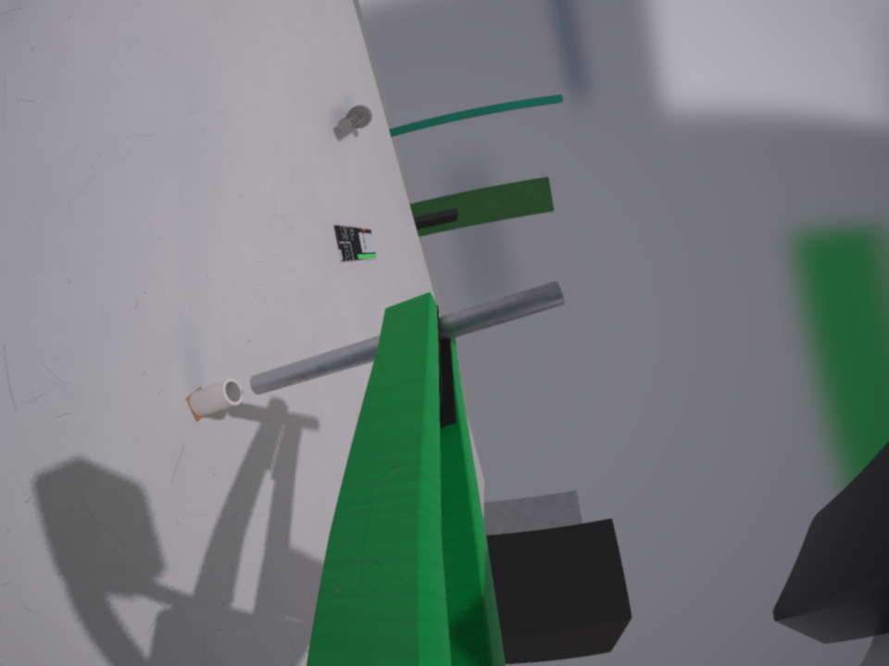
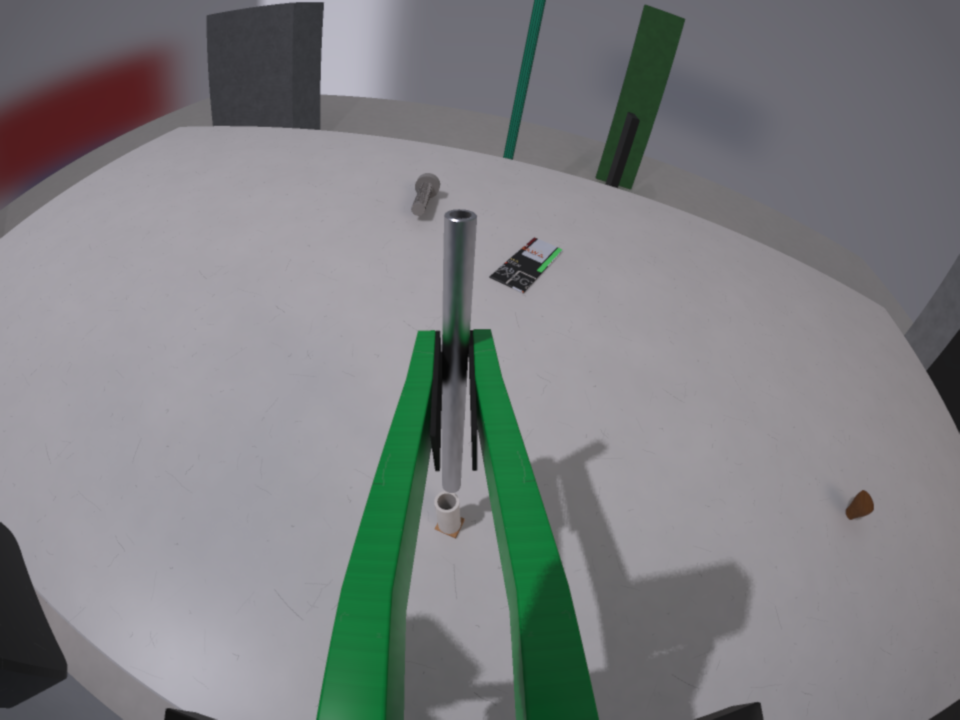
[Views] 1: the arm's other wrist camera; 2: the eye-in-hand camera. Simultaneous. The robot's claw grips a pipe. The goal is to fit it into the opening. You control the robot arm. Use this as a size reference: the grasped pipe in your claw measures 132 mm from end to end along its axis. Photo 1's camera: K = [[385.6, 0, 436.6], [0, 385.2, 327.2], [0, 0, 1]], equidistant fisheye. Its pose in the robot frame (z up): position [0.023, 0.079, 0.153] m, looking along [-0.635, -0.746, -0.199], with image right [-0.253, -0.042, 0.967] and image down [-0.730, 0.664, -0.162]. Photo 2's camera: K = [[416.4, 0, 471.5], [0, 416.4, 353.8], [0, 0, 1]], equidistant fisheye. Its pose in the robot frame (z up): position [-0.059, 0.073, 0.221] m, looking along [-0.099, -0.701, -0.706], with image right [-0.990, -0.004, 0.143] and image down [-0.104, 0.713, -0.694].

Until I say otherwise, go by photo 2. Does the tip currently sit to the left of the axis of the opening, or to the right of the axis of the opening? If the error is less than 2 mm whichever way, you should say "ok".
right

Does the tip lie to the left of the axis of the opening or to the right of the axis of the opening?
right

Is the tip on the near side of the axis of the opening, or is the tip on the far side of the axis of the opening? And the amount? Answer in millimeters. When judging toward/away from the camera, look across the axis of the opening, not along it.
2.4 mm to the far side

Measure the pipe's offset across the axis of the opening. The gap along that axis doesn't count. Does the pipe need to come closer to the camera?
Yes.

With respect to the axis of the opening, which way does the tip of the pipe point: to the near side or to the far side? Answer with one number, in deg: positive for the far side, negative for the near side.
-1

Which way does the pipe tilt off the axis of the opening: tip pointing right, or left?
left

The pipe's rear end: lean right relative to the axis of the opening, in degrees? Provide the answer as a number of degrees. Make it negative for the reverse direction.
3
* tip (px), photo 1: (256, 384)
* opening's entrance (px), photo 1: (233, 391)
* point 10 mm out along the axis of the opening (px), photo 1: (247, 386)
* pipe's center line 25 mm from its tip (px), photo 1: (300, 371)
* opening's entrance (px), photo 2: (446, 501)
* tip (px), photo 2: (451, 485)
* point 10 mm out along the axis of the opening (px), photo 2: (445, 492)
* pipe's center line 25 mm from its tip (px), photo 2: (452, 455)
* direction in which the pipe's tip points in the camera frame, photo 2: [-0.05, 0.76, 0.65]
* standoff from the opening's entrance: 12.0 mm
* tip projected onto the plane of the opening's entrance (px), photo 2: (452, 496)
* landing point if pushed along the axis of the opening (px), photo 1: (239, 390)

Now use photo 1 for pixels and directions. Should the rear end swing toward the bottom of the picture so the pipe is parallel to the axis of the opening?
no

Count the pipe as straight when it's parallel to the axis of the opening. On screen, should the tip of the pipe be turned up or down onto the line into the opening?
down

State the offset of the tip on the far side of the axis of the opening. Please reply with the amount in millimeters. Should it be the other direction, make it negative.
3.9

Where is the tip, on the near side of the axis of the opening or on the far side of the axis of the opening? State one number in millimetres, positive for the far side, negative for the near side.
3.9
